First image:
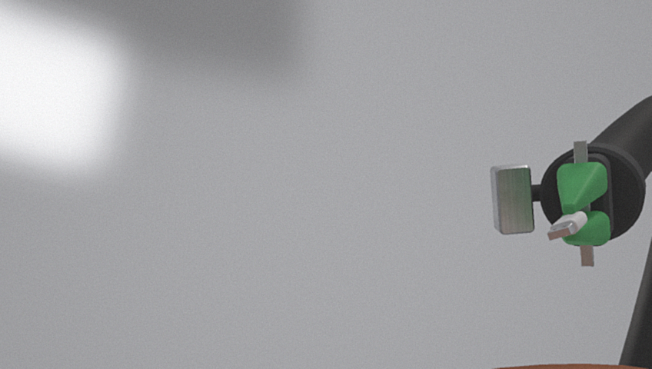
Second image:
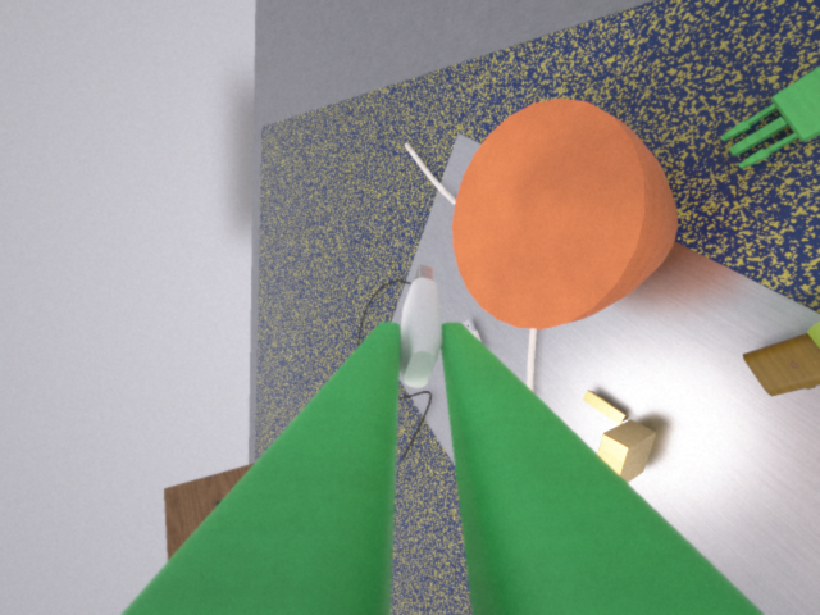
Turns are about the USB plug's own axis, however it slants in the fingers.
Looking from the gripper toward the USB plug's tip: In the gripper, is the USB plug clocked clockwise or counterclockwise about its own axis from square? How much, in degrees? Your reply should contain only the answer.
17° clockwise

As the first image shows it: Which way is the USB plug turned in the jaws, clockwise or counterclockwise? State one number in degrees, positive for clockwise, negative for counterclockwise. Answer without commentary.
-17

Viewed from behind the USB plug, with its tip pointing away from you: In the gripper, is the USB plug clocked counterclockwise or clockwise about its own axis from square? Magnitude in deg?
17° clockwise

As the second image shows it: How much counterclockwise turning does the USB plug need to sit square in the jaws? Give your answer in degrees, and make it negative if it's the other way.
17
